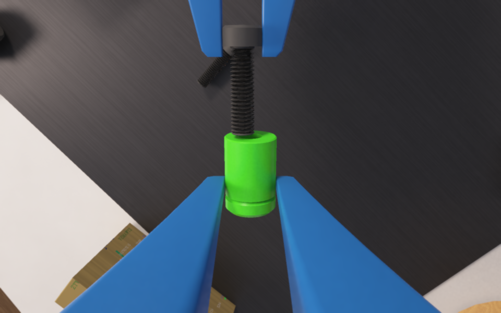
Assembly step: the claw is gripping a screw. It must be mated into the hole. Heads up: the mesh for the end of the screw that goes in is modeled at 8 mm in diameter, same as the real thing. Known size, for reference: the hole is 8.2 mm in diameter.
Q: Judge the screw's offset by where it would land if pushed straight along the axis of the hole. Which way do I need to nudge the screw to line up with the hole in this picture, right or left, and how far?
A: Right, 2.6 mm
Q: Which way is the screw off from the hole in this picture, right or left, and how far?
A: Left, 2.6 mm
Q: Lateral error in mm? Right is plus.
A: -2.6 mm
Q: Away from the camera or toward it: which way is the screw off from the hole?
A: toward
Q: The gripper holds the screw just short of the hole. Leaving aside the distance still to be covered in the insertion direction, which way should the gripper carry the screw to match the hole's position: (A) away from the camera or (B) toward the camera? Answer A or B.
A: A
